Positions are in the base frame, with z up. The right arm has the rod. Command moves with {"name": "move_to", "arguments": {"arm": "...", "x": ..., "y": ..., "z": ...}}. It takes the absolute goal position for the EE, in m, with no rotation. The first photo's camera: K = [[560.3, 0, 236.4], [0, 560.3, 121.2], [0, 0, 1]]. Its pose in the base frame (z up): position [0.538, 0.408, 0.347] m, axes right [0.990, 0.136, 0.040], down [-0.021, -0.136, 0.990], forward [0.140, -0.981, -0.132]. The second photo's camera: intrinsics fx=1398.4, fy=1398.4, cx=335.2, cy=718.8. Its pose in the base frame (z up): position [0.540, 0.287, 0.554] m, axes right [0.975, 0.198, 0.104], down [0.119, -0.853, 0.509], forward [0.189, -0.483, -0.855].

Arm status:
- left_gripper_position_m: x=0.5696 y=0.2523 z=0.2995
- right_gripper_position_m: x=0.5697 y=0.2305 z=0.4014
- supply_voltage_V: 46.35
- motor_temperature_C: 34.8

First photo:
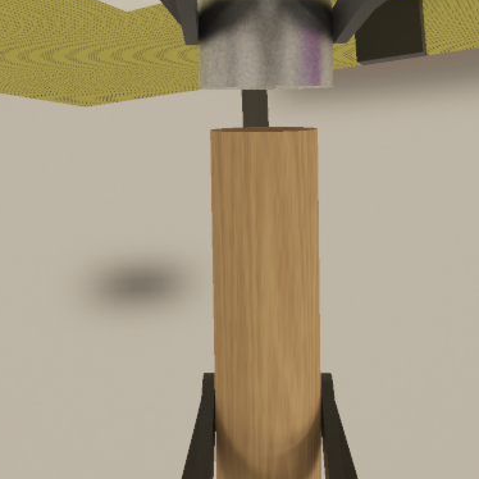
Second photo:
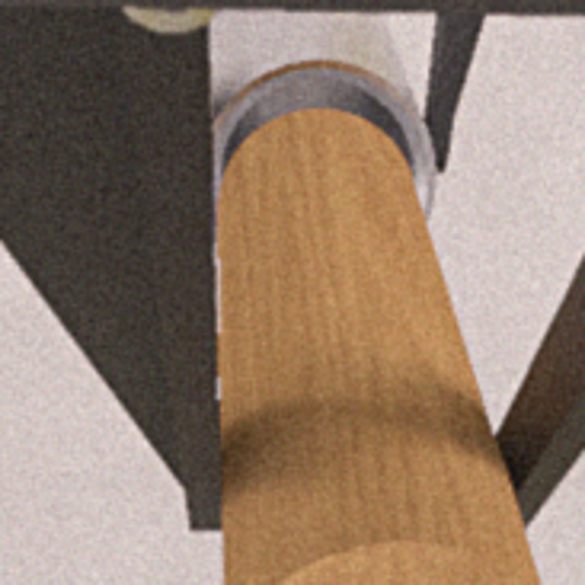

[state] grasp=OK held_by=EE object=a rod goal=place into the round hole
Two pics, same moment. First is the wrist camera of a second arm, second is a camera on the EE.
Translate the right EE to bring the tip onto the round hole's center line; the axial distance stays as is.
{"name": "move_to", "arguments": {"arm": "right", "x": 0.5705, "y": 0.2306, "z": 0.4014}}

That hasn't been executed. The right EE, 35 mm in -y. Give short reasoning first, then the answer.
Now at x=0.5697 y=0.2305 z=0.4014
Move by x=0.0000 y=-0.0350 z=0.0000
x: 0.5697 + 0.0000 = 0.5697
y: 0.2305 - 0.0350 = 0.1955
z: 0.4014 + 0.0000 = 0.4014
Final answer: {"name": "move_to", "arguments": {"arm": "right", "x": 0.5697, "y": 0.1955, "z": 0.4014}}

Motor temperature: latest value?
34.8 C
